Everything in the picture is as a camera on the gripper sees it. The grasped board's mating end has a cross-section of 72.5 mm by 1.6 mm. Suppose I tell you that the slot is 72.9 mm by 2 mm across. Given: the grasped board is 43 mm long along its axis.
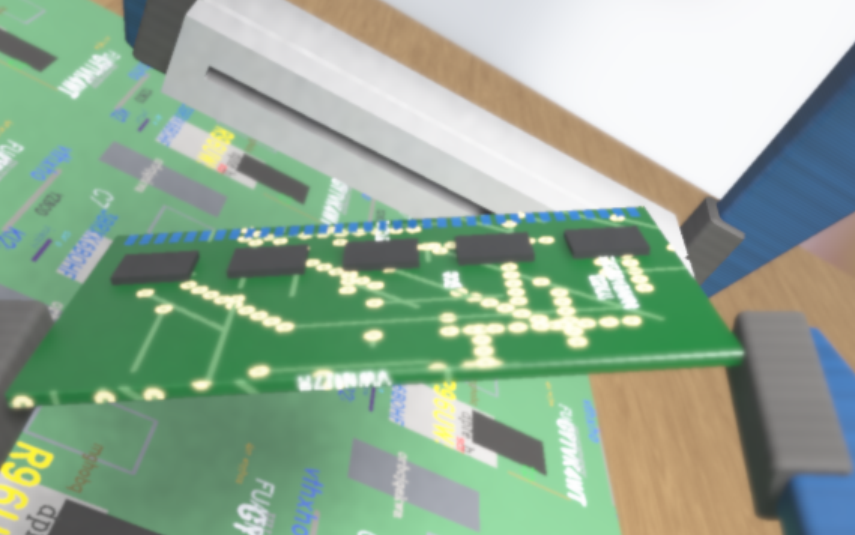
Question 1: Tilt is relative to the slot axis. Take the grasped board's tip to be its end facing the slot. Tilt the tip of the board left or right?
Right

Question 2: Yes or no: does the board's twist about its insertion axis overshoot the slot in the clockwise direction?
No

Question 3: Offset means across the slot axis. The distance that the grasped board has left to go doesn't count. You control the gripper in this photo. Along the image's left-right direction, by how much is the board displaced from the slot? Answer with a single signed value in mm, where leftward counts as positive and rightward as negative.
+8 mm

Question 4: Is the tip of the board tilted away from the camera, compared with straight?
Yes

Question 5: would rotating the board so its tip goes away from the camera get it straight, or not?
no

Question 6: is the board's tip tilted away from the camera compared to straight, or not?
yes
